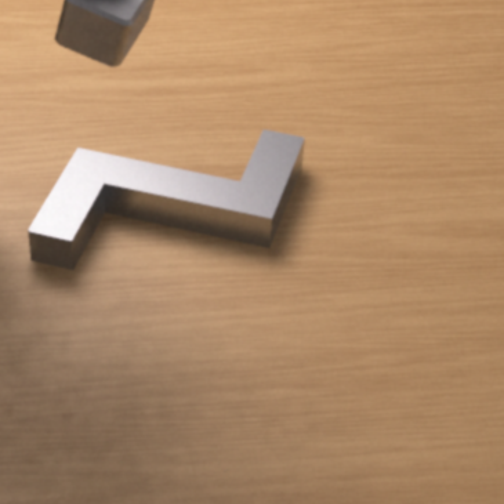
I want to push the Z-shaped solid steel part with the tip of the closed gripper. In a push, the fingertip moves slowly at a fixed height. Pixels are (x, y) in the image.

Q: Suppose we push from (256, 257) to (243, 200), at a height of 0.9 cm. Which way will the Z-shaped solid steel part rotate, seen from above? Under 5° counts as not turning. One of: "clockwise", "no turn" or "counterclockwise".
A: counterclockwise
